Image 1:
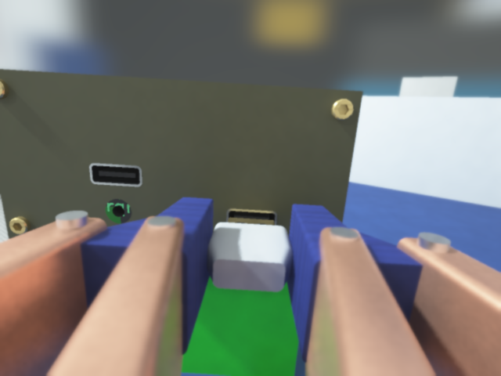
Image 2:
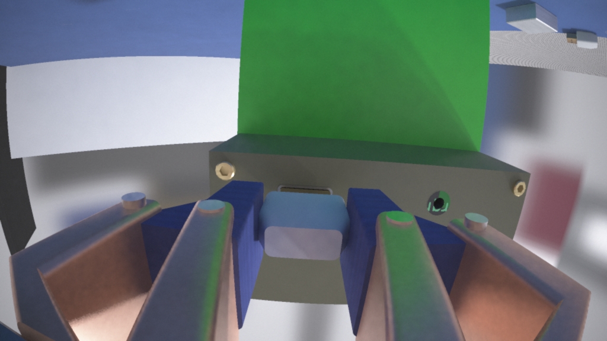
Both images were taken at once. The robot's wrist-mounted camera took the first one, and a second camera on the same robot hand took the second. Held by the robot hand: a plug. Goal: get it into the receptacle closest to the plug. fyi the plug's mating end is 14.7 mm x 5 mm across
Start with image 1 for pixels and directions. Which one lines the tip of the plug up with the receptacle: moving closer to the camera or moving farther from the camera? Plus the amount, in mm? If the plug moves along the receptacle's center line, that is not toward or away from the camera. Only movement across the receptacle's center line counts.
closer, 1.0 mm

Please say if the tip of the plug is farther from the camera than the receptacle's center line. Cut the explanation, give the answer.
yes

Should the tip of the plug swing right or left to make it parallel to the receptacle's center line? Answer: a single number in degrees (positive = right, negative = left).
0

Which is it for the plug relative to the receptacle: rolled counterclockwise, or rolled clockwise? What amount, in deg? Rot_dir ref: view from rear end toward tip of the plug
0°

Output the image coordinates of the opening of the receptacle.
[251, 219]

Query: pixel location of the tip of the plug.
[251, 225]

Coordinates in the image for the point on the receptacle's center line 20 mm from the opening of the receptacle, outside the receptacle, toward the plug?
[250, 248]

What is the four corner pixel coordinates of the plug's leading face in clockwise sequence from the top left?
[228, 217], [274, 220], [273, 234], [227, 231]

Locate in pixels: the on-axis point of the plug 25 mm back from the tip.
[249, 268]

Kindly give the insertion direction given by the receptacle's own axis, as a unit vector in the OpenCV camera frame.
[0.02, -0.26, 0.97]

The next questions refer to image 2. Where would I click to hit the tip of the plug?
[304, 197]

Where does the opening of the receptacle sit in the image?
[304, 196]

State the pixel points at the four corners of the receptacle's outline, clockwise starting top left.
[280, 186], [330, 189], [328, 206], [279, 203]

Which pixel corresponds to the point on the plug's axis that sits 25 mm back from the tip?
[303, 237]

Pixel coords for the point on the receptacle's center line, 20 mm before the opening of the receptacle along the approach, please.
[303, 225]

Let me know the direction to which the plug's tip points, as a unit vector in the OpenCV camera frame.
[0.02, -0.26, 0.97]

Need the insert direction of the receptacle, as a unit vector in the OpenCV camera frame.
[0.02, -0.26, 0.97]

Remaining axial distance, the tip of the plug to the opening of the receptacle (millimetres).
2.8 mm

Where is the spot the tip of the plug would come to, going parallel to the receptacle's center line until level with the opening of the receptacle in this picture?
[305, 193]

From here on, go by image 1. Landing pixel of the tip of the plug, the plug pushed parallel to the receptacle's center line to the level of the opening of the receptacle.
[251, 222]
